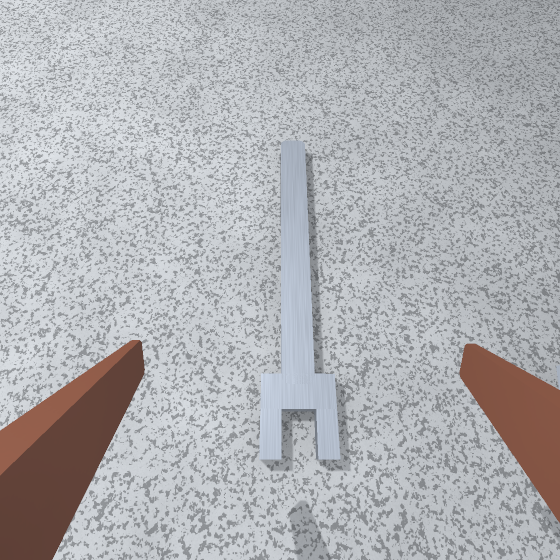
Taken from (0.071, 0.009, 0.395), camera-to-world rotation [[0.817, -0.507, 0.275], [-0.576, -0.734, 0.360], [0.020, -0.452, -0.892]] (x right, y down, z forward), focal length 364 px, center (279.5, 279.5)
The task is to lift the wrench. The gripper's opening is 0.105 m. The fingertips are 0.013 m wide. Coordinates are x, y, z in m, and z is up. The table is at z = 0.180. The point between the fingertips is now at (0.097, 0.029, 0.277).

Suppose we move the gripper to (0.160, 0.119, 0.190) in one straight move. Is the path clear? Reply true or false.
true

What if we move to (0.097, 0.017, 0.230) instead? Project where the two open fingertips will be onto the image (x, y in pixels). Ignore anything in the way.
(188, 407) and (430, 409)

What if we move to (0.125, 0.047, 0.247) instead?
(205, 305) and (442, 307)

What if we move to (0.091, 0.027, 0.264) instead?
(139, 380) and (436, 382)

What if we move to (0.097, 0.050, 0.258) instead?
(134, 325) and (400, 328)

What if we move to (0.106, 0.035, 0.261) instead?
(169, 340) and (445, 342)

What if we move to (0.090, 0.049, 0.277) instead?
(97, 320) and (403, 323)

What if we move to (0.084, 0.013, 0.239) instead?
(159, 434) and (424, 436)
